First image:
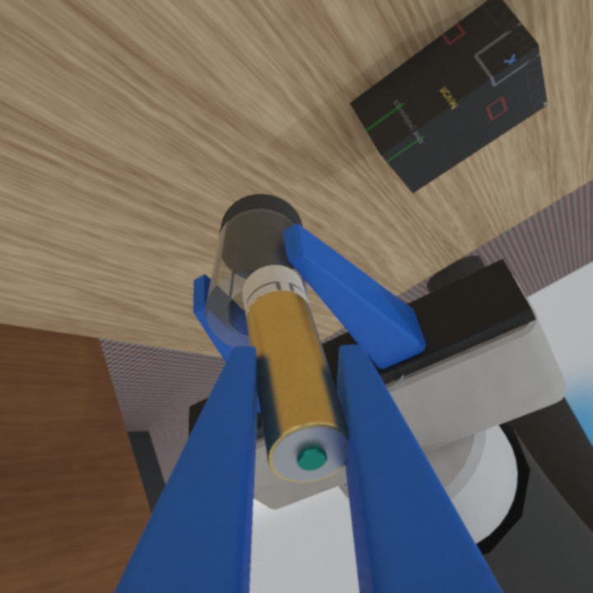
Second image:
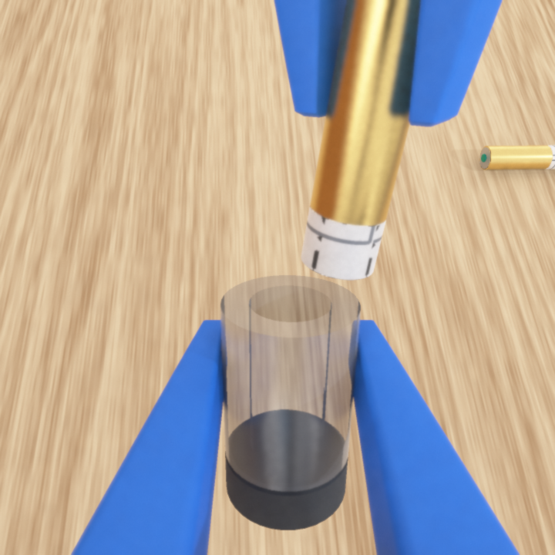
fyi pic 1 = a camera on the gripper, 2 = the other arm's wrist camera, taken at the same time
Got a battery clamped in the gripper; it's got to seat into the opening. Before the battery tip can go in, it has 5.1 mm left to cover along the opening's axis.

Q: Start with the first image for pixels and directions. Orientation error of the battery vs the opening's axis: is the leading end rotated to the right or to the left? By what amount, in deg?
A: Left, 8°
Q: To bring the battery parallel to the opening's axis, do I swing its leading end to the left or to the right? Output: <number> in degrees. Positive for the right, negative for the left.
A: 8
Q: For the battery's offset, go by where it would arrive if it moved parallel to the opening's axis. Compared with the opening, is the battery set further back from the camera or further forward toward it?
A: Further forward
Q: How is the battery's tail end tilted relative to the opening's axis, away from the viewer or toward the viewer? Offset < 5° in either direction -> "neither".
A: neither
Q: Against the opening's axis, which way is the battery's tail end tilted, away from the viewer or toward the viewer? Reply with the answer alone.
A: Toward
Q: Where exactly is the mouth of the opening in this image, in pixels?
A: (257, 313)
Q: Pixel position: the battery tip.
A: (272, 290)
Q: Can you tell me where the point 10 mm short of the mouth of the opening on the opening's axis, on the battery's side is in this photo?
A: (255, 338)
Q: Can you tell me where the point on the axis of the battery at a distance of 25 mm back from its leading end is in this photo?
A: (288, 358)
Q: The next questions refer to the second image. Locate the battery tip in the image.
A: (336, 264)
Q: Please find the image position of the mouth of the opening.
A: (290, 302)
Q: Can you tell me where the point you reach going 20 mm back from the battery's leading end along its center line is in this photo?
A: (358, 163)
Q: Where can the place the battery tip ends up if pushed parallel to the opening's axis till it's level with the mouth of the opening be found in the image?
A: (335, 288)
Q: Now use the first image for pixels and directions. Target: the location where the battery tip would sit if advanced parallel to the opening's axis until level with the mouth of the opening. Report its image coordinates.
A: (272, 278)
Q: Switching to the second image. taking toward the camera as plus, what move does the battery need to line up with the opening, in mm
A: +7.5 mm
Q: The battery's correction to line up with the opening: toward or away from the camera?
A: Toward
